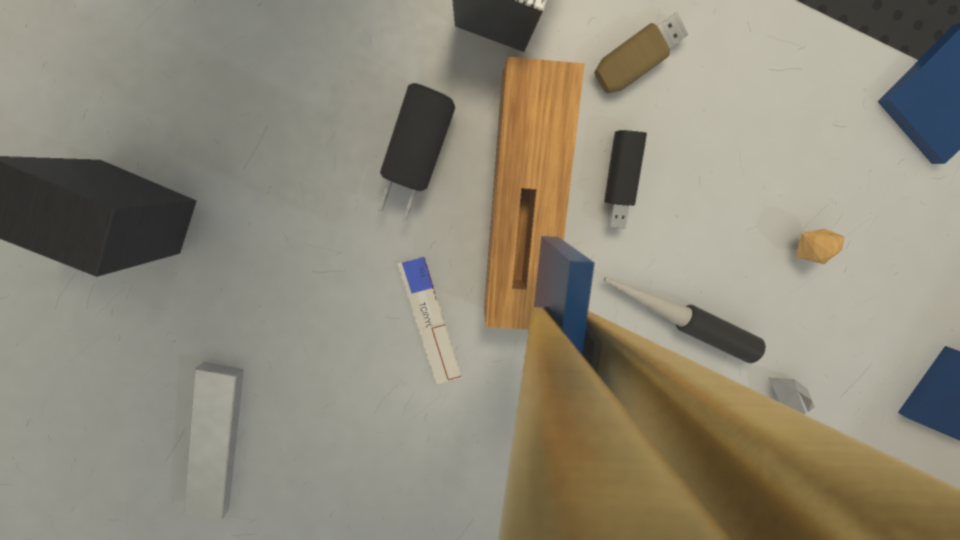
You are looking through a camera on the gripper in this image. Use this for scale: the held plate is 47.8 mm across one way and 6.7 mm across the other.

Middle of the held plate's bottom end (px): (543, 296)
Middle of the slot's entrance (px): (523, 240)
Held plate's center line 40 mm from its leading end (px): (566, 334)
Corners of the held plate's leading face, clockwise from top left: (541, 235), (558, 236), (545, 353), (528, 352)
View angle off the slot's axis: 12 deg
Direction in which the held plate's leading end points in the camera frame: [-0.03, -0.22, 0.97]
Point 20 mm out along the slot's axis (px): (529, 247)
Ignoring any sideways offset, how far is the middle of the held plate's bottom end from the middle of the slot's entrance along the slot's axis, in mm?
Can't tell exactly from nearly end-on: roughly 30 to 51 mm. A look from the side would settle it.
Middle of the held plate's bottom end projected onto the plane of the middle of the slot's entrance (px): (529, 273)
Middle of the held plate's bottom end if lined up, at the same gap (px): (536, 256)
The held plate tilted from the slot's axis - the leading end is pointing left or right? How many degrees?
0 deg
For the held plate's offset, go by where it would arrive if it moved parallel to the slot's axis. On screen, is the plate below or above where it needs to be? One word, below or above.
below
